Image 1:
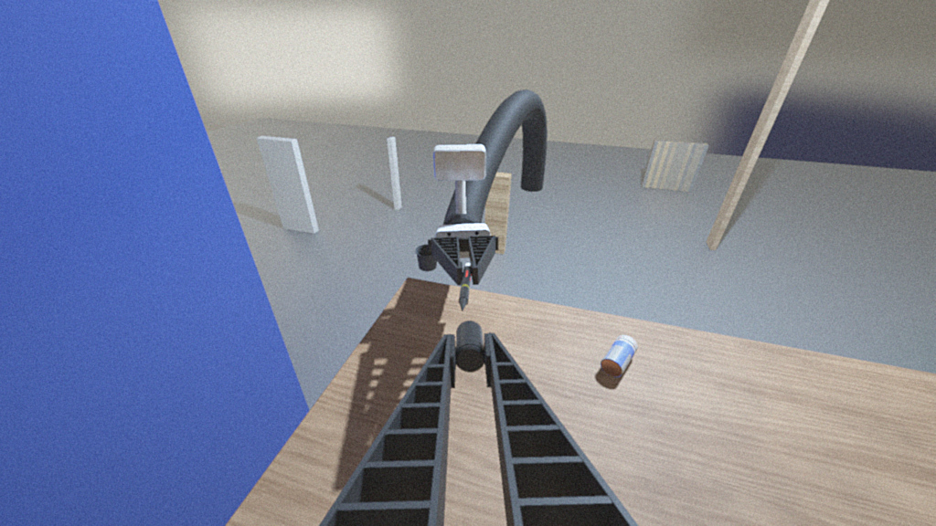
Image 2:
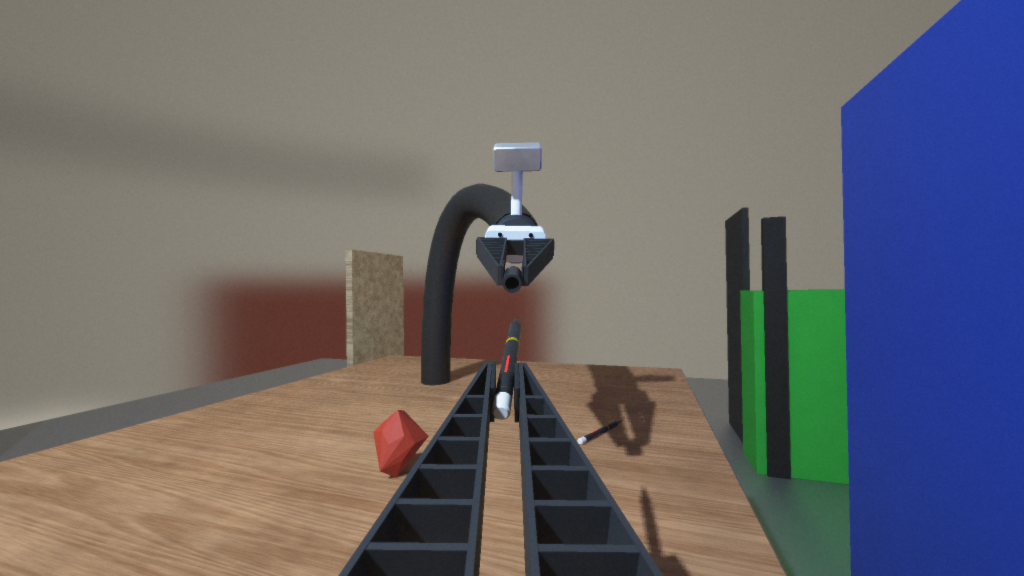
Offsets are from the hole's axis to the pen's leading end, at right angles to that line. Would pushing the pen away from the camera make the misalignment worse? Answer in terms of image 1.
Yes

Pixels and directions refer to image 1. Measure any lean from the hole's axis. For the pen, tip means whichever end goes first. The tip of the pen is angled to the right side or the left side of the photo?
It is angled to the left side.

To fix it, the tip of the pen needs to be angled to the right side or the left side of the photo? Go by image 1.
It needs to be angled to the right side.

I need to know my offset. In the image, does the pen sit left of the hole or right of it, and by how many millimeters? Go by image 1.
Left of it, 4.3 mm

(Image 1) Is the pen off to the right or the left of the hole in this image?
The left

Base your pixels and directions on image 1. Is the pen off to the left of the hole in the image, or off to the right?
It's off to the left.
